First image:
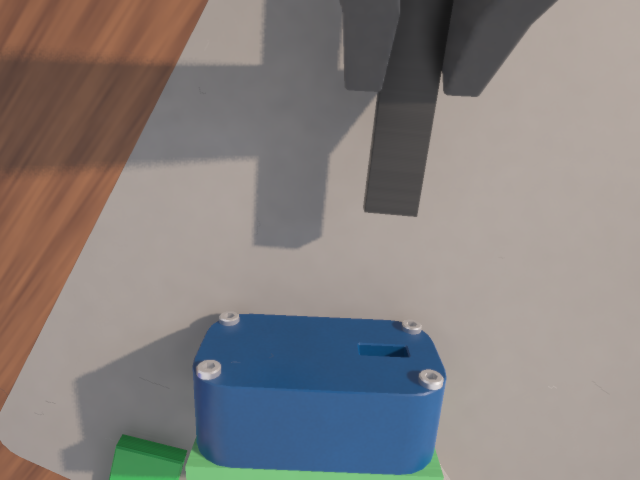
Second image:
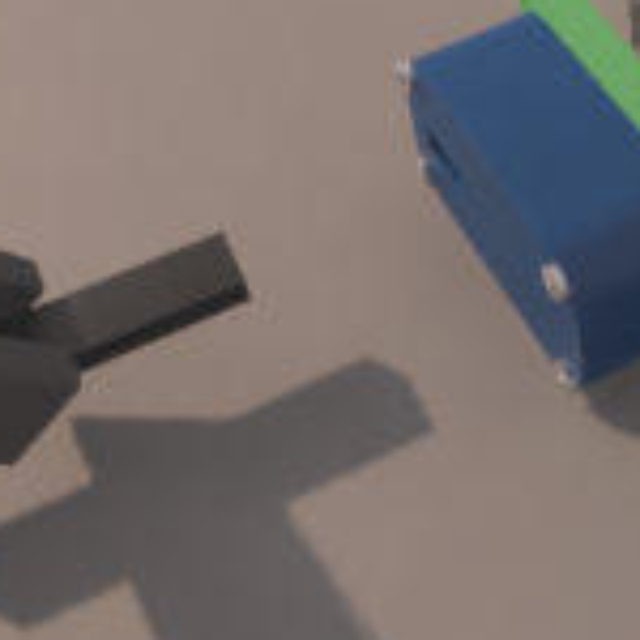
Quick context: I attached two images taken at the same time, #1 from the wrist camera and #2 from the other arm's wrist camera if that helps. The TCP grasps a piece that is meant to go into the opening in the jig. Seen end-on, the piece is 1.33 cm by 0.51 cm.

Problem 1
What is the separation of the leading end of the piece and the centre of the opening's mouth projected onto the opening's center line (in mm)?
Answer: 40.8 mm
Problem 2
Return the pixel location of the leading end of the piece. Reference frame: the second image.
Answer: [237, 264]
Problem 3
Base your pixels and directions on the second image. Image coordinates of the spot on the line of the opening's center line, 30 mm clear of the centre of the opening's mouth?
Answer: [291, 229]
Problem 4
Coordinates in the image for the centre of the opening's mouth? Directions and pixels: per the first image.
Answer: [383, 349]
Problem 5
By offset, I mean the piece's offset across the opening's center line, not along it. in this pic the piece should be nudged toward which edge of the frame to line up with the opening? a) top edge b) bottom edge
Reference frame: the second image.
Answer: a
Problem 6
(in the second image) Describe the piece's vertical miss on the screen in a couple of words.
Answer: Too far down
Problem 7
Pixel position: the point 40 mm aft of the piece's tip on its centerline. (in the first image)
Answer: [414, 41]
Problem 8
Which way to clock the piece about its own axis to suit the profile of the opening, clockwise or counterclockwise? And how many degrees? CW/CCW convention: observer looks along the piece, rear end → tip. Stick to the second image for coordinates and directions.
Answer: 0 deg
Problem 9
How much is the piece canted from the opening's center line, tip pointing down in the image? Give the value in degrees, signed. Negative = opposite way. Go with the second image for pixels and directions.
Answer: 2
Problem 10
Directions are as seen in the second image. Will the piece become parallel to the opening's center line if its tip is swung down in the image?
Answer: No
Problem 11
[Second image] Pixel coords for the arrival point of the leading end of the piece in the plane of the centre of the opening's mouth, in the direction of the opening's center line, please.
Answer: [450, 168]
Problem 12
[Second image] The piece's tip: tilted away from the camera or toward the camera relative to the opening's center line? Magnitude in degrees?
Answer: Toward, 2 deg
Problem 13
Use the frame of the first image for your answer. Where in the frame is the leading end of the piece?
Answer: [389, 212]
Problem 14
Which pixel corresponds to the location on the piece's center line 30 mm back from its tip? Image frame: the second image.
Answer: [58, 339]
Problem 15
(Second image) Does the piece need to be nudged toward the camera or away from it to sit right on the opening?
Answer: Away from it
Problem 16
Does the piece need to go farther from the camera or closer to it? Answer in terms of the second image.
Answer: Farther from the camera, by 1.7 mm.
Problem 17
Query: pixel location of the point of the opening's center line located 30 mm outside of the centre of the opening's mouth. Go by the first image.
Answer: [394, 251]
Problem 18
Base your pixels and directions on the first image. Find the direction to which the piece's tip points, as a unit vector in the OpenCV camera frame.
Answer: [-0.09, 0.94, 0.33]
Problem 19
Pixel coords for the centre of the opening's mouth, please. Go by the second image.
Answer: [444, 160]
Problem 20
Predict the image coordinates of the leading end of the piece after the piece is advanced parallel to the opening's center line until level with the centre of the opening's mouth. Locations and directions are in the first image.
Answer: [375, 349]
